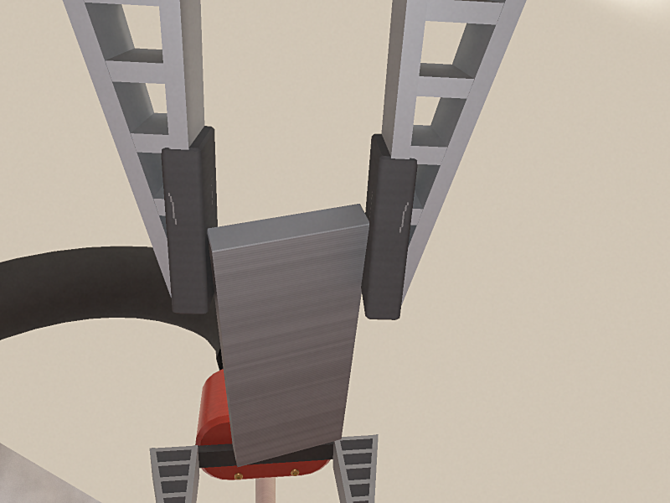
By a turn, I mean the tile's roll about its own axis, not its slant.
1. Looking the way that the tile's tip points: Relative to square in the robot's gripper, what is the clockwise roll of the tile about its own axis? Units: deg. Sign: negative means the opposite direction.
-17
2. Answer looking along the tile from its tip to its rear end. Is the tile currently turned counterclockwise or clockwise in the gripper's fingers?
clockwise
